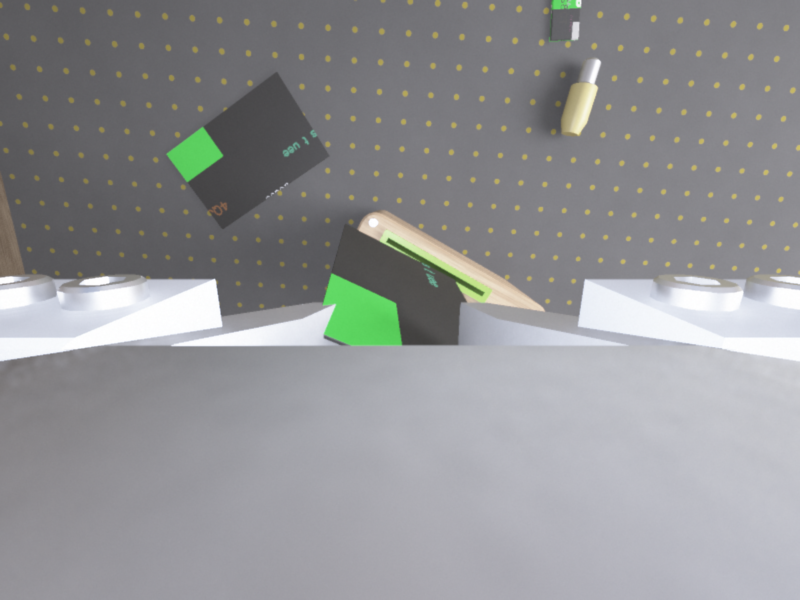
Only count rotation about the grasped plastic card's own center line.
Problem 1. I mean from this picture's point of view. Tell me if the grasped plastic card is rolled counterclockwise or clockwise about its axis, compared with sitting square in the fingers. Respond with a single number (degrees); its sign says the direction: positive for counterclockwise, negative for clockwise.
-29
